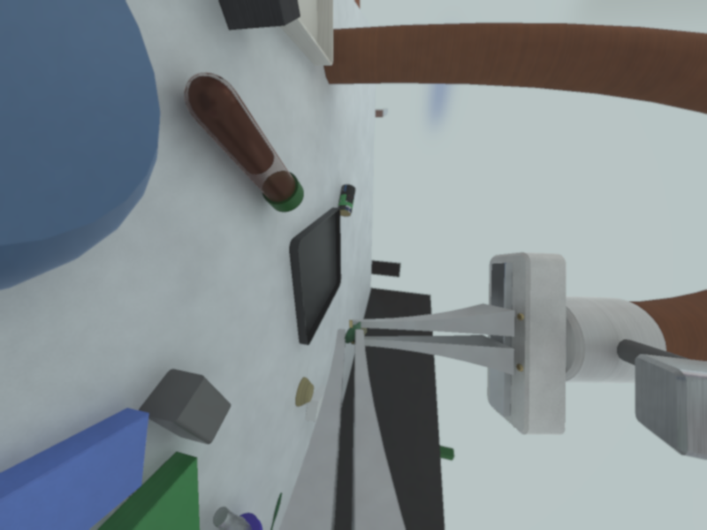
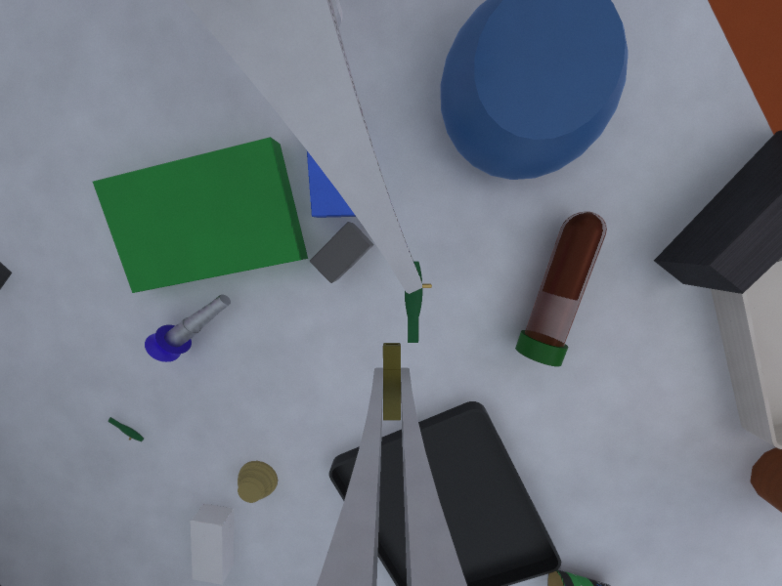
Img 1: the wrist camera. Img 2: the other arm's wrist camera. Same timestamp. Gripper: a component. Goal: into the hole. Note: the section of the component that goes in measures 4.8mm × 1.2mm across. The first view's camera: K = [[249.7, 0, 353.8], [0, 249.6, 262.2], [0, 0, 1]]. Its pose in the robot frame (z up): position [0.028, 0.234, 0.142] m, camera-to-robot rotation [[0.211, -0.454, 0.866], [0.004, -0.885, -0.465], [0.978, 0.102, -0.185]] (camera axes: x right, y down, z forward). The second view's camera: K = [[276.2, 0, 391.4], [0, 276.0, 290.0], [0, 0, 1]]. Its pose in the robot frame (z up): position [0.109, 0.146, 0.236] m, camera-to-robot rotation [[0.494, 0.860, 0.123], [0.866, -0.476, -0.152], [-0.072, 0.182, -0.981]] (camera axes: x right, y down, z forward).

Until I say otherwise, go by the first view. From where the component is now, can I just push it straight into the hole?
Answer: Not yet. Turn the component 5° clockwise, as seen from its back end. Move the component 4.2 mm left and 9.1 mm down in the image. Then slide it straight in.

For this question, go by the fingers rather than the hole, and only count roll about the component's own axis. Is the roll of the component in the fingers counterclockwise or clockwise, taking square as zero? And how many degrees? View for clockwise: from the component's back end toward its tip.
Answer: Unclear from this view: somewhere between 17° clockwise and 16° counterclockwise. I'd look again from closer, or from another side.
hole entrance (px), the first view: (354, 338)
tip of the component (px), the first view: (360, 325)
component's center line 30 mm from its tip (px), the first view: (349, 336)
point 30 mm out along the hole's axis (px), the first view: (342, 352)
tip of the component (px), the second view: (412, 342)
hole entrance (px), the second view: (391, 344)
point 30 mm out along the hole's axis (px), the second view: (391, 278)
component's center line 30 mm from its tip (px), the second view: (413, 274)
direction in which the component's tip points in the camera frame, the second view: [0.00, 0.99, 0.15]
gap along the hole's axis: 2.2 mm
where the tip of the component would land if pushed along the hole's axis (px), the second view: (412, 347)
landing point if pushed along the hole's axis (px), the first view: (360, 324)

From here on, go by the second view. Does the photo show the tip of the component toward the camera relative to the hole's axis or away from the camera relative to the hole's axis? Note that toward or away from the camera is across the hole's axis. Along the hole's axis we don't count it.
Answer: toward
